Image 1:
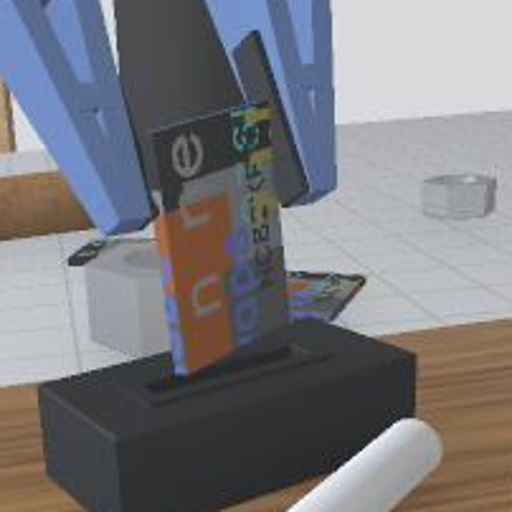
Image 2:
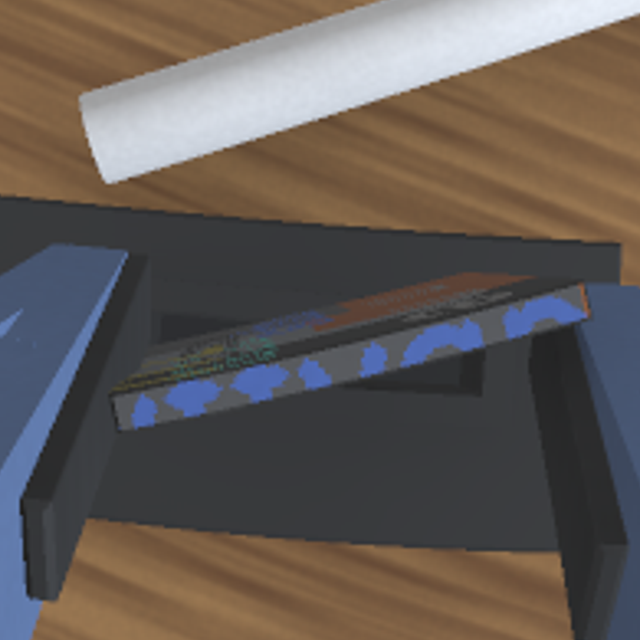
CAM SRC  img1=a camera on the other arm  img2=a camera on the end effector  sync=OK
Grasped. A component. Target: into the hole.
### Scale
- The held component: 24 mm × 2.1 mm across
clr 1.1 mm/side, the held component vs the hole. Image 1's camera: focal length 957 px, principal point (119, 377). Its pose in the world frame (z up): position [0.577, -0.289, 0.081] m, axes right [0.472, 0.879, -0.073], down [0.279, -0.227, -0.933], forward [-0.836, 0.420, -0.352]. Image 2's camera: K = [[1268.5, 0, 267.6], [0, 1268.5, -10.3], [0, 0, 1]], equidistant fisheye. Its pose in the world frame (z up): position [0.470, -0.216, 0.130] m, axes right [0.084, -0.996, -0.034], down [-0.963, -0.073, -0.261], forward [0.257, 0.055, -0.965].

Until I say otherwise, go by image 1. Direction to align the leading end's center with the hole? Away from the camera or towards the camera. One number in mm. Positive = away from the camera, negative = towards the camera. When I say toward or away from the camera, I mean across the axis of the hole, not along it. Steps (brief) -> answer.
Leading end at (236, 346), hole at (227, 367)
Gap along the axis ≈ 3.9 mm
Pushed straight in, it lands at (237, 371)
Its miss has a component of 4.4 px towards the camera
Scale that way ≈ 2.43 px/mm
Offset = 4.4 / 2.43 = 1.8 mm
Final answer: 1.8
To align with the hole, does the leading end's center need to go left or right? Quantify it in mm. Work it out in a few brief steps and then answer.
Leading end at (236, 346), hole at (227, 367)
Gap along the axis ≈ 3.9 mm
Pushed straight in, it lands at (237, 371)
Its miss has a component of 9.6 px right
Scale that way ≈ 6.99 px/mm
Offset = 9.6 / 6.99 = 1.4 mm
Final answer: left, 1.4 mm
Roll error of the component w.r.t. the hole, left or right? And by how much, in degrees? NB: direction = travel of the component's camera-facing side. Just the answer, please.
right, 18°
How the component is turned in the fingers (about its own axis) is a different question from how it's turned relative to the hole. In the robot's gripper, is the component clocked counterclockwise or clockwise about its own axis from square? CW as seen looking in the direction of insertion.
counterclockwise
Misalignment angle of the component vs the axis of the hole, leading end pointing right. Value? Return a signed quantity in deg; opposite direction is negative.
5
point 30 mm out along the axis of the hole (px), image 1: (220, 157)
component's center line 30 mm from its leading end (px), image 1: (209, 131)
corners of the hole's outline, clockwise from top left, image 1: (142, 384), (290, 344), (308, 351), (157, 392)
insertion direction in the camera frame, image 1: [0.07, 0.93, 0.35]
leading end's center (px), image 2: (311, 324)
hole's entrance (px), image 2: (310, 354)
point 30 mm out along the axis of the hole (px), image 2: (309, 367)
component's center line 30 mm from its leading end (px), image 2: (351, 357)
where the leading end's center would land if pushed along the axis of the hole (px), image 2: (311, 324)
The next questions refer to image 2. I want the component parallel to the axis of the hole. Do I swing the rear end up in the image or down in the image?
up
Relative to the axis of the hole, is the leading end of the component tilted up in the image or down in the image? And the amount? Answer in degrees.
up, 3°
